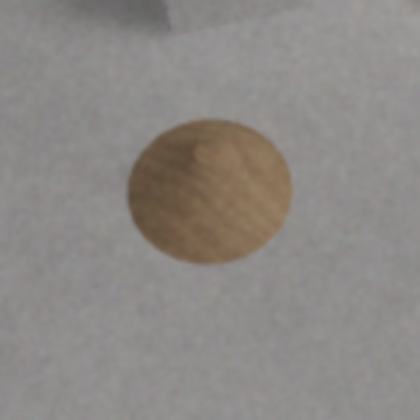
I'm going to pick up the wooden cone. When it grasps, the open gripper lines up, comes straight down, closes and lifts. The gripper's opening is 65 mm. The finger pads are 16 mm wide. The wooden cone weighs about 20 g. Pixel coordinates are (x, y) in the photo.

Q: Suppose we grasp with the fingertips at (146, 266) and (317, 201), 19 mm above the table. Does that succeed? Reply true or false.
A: false
